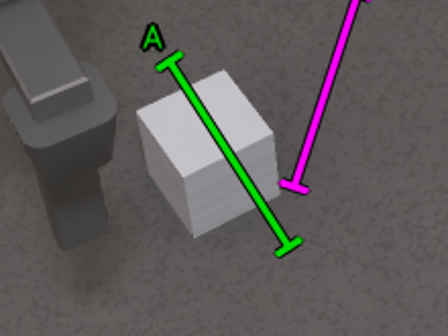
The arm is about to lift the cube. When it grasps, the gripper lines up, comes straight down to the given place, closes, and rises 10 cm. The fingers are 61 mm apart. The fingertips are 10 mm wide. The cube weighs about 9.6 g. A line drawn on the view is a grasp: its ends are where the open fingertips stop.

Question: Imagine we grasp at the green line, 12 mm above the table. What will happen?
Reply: It's held firmly, and lifts cleanly.
